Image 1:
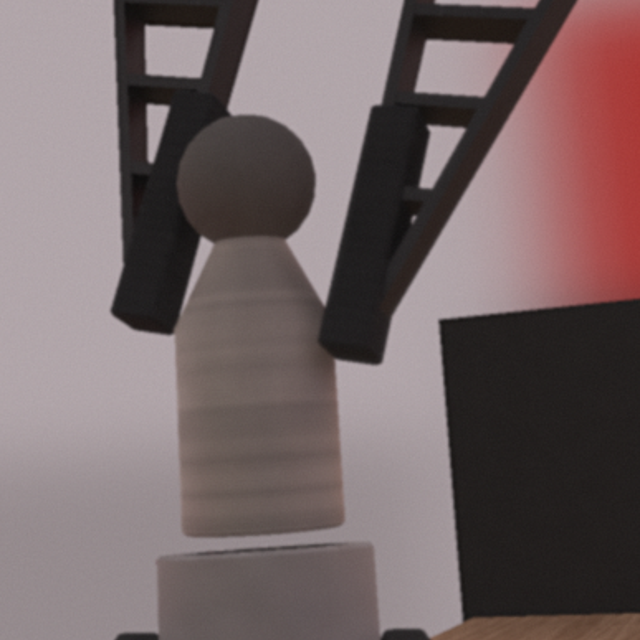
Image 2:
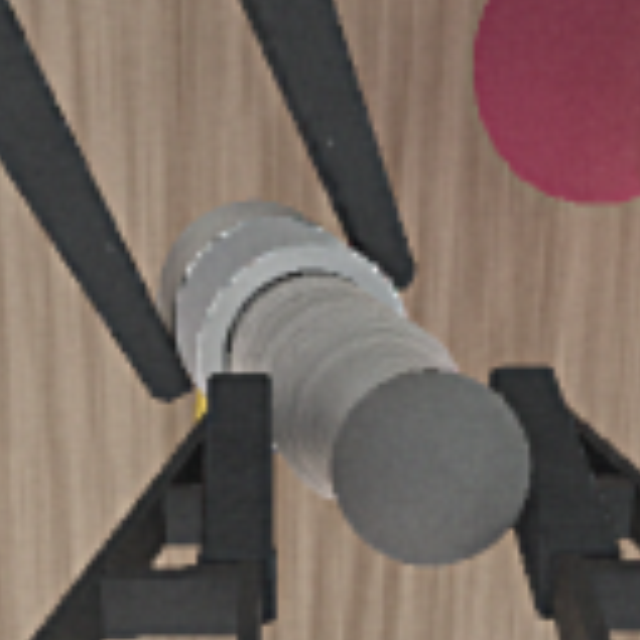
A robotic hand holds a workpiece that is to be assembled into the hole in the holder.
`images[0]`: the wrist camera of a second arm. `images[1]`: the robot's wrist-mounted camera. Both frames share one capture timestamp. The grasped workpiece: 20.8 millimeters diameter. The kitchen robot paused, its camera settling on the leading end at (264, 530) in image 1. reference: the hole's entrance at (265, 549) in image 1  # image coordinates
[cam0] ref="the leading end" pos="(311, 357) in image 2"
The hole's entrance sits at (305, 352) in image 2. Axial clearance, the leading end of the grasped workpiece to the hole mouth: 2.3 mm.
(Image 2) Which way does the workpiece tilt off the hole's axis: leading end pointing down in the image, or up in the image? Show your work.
Leading end at (311, 357)
50 mm back along its center line: (446, 483)
If it were straight, that would be at (455, 507)
The difference has a component of 24.4 px up in the image
At about 10.14 px/mm, that's 24.4 / 10.14 = 2.4 mm
Its tail end leans asin(2.4 / 50) = 3° that way, so its leading end points down in the image
So: Down

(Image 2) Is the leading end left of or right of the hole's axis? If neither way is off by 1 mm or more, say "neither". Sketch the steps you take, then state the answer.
Leading end at (311, 357), hole at (305, 352)
Gap along the axis ≈ 2.3 mm
Pushed straight in, it lands at (306, 352)
Its miss has a component of 0.7 px right
Scale that way ≈ 7.71 px/mm
Offset = 0.7 / 7.71 = 0.1 mm
So: neither
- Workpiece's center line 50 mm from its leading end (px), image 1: (245, 149)
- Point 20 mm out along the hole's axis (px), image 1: (257, 390)
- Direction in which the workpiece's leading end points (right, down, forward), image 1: [0.06, 0.98, -0.21]
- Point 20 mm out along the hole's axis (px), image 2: (352, 400)
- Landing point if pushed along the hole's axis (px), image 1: (264, 549)
